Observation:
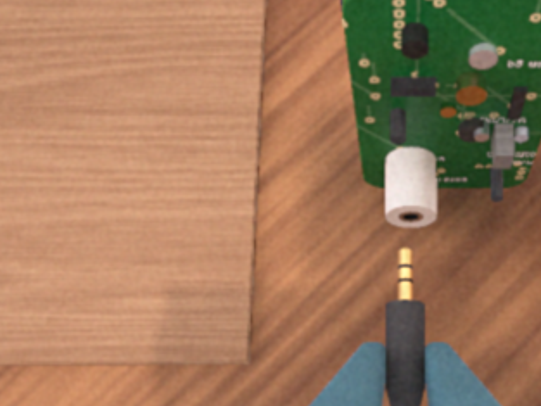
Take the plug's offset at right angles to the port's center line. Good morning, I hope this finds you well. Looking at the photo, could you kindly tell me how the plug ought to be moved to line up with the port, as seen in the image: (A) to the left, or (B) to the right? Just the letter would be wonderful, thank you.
B
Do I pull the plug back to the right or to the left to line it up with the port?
right
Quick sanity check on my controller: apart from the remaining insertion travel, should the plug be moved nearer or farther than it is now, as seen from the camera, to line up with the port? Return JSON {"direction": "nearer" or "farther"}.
{"direction": "nearer"}
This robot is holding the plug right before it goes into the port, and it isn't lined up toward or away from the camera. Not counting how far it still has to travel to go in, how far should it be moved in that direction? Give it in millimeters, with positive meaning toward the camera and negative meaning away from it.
+1.7 mm
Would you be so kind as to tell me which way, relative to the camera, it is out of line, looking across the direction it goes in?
Away from the camera
